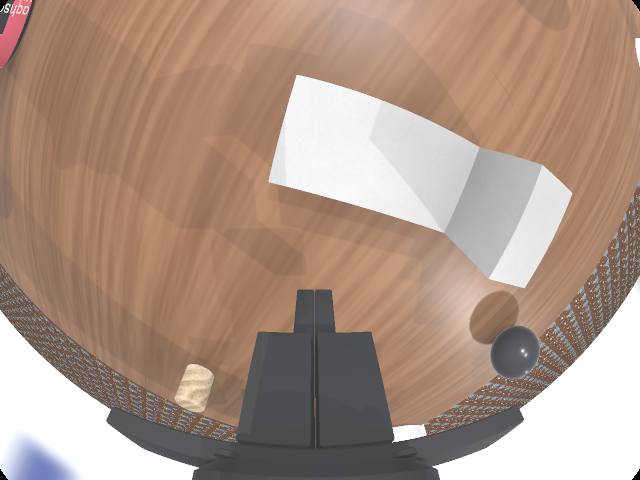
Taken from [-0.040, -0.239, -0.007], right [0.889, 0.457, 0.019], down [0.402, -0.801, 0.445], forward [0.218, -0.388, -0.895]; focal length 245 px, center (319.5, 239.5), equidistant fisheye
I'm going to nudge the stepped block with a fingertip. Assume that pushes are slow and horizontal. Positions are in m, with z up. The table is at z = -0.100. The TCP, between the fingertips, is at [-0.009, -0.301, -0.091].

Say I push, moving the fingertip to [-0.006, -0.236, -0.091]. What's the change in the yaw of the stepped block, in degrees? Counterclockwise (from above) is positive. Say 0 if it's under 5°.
-17

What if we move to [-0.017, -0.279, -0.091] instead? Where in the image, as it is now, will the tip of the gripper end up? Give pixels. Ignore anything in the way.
[322, 249]
